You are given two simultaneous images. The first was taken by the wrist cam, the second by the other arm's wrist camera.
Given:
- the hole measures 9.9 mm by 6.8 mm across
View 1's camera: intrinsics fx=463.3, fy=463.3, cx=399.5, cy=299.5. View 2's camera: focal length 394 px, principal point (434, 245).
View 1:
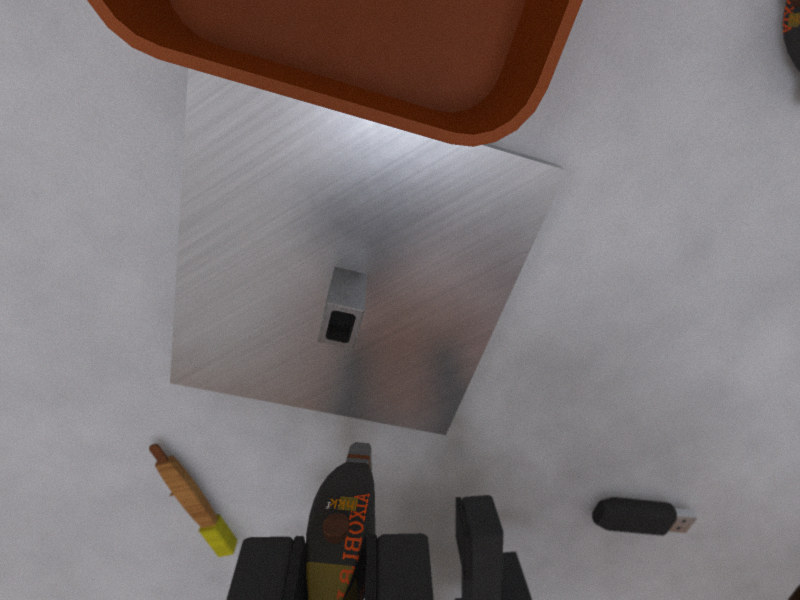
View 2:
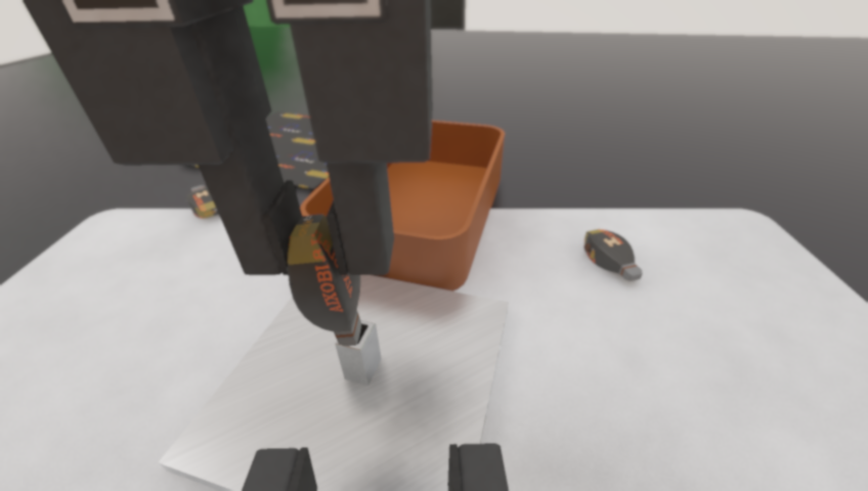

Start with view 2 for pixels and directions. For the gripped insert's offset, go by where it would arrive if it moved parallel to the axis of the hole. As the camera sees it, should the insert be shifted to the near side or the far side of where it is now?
the far side

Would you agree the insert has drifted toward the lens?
Yes

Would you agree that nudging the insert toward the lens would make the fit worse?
Yes

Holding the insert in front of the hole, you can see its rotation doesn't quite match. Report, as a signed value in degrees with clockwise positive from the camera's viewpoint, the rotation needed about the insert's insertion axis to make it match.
+15 degrees

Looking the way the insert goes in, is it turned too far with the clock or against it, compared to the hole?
Against it

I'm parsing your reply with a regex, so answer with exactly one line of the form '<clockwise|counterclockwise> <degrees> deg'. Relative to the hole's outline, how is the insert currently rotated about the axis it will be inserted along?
counterclockwise 15 deg

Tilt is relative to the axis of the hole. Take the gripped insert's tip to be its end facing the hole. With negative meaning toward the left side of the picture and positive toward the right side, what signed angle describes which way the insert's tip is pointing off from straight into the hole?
+6°

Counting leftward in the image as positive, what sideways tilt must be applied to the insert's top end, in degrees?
-6°

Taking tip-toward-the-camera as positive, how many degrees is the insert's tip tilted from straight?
4 degrees

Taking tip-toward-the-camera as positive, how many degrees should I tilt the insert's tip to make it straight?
-4 degrees

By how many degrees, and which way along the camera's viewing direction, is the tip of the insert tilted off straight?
4° toward the camera
